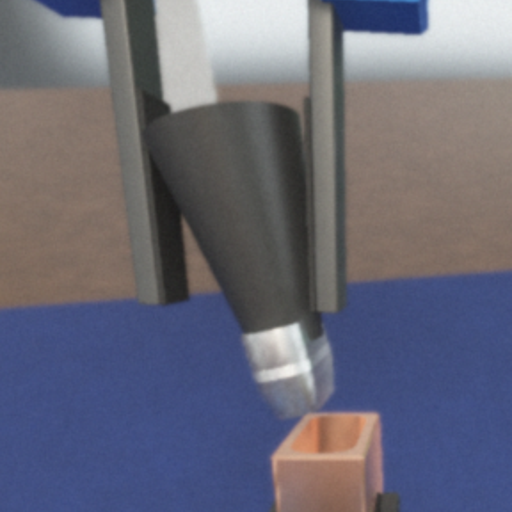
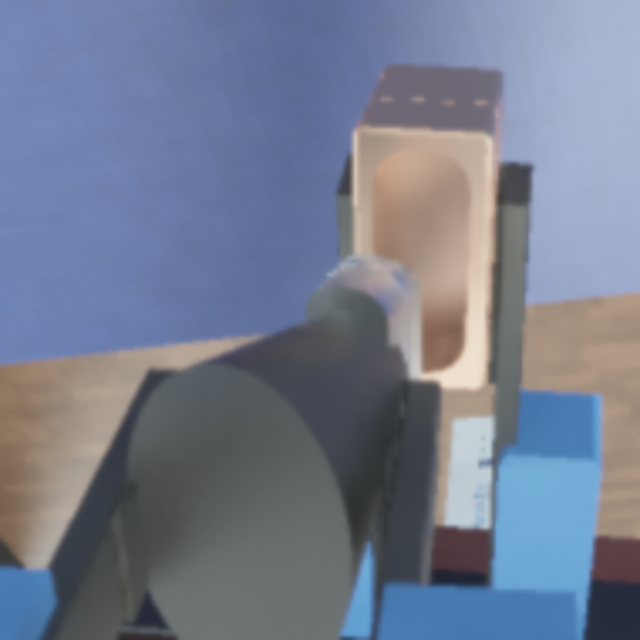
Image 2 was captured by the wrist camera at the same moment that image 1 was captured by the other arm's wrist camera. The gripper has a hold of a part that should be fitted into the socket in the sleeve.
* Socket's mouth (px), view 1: (331, 432)
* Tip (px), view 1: (307, 403)
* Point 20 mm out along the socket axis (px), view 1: (322, 304)
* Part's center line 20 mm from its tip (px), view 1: (266, 266)
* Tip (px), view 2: (390, 344)
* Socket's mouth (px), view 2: (420, 267)
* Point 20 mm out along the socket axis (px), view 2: (398, 353)
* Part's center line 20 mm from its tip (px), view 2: (318, 438)
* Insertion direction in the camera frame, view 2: [0.07, -0.55, 0.83]
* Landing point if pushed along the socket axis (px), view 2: (397, 318)
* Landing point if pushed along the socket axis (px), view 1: (310, 441)

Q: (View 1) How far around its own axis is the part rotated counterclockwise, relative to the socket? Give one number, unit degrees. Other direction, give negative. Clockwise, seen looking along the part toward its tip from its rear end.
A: 0

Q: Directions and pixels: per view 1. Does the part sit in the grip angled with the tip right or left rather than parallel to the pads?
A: Right

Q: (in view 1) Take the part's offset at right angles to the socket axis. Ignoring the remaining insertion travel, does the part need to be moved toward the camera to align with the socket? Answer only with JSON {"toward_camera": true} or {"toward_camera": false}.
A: {"toward_camera": false}

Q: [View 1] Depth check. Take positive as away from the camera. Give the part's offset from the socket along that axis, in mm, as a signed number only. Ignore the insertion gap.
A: -5.6
